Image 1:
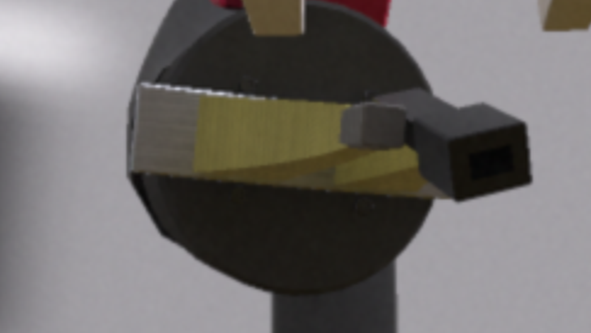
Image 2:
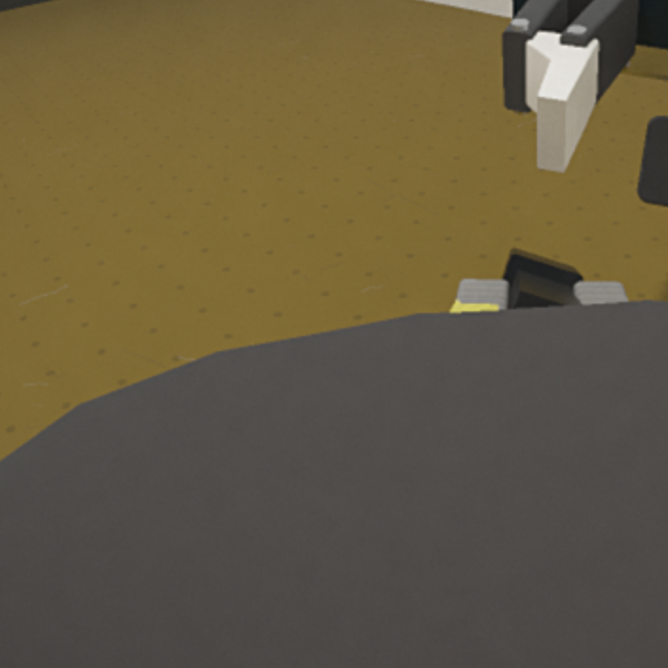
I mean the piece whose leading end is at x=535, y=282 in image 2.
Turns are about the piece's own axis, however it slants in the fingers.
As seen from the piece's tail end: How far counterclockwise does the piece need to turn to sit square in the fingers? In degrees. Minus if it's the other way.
16.9
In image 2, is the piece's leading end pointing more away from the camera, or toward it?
away
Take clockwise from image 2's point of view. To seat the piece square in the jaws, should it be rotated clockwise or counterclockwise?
counterclockwise
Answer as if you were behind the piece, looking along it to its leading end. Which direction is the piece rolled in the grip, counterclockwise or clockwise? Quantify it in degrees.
clockwise, 16.9°
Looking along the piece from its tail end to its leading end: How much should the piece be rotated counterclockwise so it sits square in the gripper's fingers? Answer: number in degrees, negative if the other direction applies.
16.9
